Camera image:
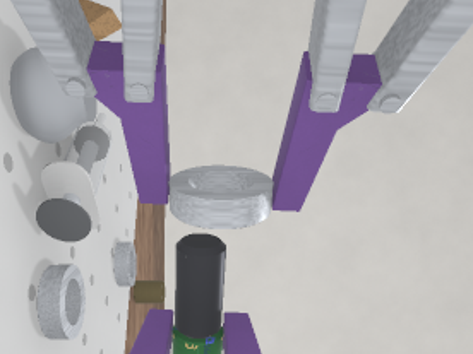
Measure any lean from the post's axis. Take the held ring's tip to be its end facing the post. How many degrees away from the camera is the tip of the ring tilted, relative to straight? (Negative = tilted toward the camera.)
4°

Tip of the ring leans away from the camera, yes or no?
Yes

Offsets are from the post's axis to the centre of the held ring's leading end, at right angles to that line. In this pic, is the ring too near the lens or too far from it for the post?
Too far

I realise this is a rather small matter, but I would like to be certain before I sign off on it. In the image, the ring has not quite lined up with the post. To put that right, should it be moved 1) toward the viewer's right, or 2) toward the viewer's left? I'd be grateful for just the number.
2
